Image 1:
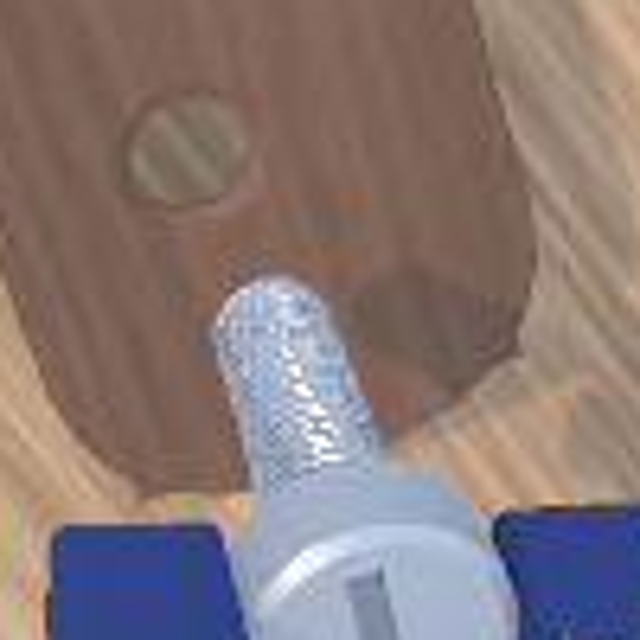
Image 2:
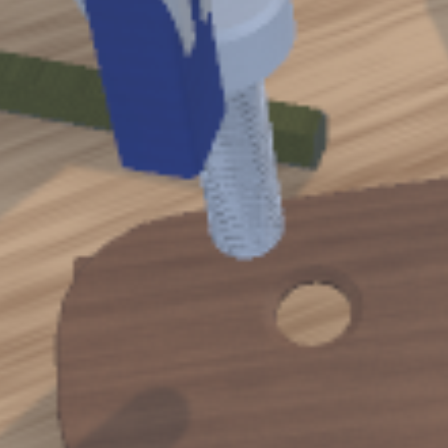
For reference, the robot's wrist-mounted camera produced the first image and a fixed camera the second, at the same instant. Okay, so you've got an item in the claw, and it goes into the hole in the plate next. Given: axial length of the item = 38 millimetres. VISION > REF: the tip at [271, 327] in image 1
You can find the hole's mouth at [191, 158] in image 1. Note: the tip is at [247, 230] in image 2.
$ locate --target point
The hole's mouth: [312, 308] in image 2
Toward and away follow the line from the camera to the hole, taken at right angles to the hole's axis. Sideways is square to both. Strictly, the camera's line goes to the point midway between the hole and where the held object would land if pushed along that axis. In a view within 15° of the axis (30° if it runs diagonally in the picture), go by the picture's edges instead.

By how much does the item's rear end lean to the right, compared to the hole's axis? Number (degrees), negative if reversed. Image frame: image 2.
1
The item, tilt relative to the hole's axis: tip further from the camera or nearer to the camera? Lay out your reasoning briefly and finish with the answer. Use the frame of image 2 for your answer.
If it were straight, the item would be seen about 35° from end-on
It's seen about 38° from end-on
Its rear end leans 38 - 35 = 3° further from the camera, so its tip points nearer to the camera
Answer: nearer
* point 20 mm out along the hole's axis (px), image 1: [250, 277]
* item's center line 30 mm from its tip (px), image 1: [354, 568]
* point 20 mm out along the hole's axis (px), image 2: [296, 208]
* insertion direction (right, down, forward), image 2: [0.04, 0.65, 0.76]
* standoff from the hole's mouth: 17.7 mm
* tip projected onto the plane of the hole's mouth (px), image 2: [265, 317]
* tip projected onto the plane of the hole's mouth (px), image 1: [218, 220]
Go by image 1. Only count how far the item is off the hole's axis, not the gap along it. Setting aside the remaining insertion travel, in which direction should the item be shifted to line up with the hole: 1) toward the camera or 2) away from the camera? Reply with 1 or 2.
1
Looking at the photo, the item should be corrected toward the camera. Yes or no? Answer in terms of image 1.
Yes
